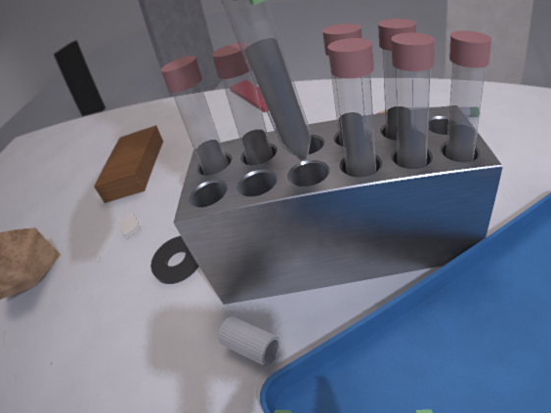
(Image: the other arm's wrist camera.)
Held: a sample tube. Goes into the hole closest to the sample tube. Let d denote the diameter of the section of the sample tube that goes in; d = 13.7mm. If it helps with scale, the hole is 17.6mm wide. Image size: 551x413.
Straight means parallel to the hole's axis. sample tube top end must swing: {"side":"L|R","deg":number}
{"side":"R","deg":7.0}
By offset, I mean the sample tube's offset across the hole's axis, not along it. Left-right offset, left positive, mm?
0.8 mm
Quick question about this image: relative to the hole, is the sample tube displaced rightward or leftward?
It's displaced leftward.
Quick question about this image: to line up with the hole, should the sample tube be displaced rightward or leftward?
It should be displaced rightward.
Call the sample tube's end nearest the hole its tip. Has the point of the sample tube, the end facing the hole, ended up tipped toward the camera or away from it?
Away from it
